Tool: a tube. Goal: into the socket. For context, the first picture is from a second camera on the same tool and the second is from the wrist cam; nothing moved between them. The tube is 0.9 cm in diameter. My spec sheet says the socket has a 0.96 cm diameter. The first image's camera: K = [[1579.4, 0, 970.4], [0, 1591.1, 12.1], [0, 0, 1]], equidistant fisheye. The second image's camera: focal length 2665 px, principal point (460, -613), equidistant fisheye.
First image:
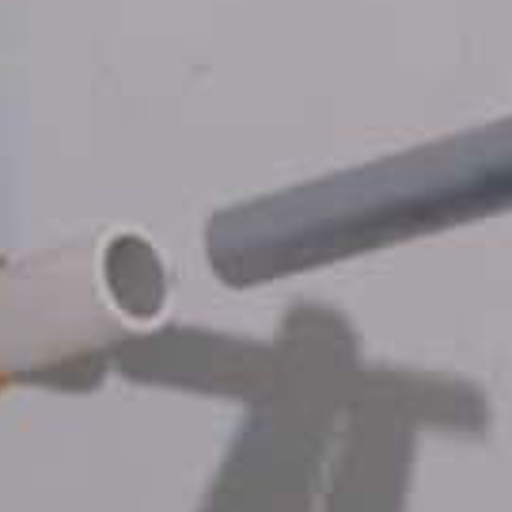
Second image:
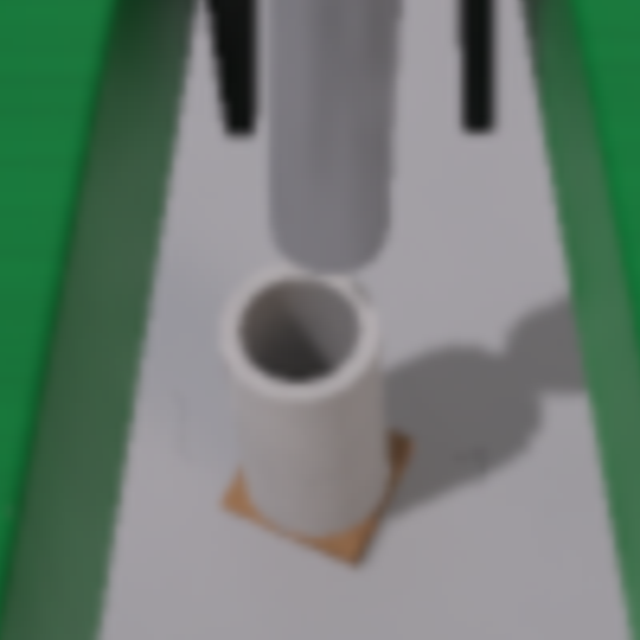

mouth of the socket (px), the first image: (136, 276)
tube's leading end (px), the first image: (231, 248)
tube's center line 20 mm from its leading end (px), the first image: (372, 205)
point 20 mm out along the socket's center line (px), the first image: (258, 233)
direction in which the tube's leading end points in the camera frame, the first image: [-0.94, 0.29, 0.19]
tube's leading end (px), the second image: (329, 225)
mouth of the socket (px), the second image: (299, 330)
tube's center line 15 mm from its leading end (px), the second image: (332, 116)
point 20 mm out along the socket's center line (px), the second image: (283, 202)
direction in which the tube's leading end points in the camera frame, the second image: [-0.05, 0.76, 0.65]
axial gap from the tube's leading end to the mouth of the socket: 12.0 mm
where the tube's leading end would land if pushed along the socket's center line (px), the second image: (336, 300)
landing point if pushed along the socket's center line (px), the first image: (160, 273)

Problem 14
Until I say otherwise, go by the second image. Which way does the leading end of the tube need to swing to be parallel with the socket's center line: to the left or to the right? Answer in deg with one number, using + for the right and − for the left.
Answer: 3

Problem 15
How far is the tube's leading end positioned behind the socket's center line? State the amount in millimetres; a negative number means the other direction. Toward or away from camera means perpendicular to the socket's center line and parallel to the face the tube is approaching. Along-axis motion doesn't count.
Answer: 2.4
